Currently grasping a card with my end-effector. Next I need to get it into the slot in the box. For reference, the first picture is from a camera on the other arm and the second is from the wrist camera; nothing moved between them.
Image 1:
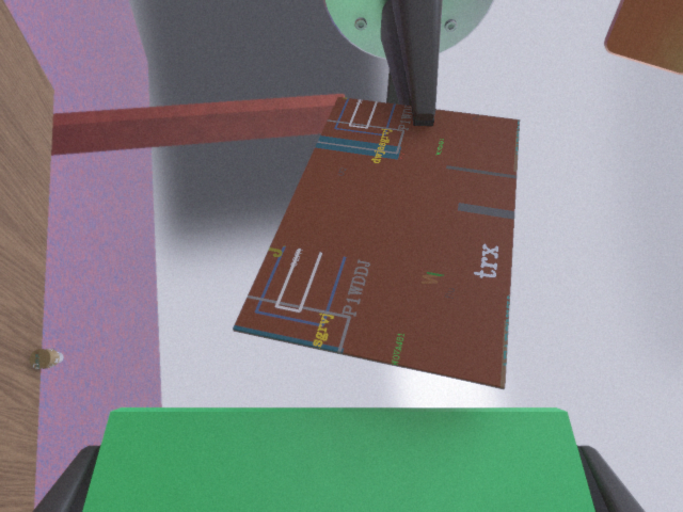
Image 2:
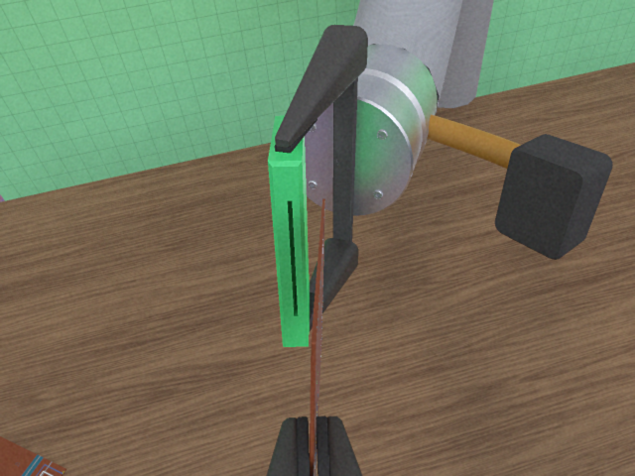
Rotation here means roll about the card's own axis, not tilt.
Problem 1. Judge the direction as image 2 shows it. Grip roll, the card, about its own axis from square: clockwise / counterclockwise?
clockwise

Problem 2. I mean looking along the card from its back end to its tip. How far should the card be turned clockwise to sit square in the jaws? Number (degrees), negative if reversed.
-2

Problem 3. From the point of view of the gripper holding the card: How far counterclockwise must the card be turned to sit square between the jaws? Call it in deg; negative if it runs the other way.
2

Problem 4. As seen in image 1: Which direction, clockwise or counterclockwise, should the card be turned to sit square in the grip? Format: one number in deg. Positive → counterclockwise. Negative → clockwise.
-2
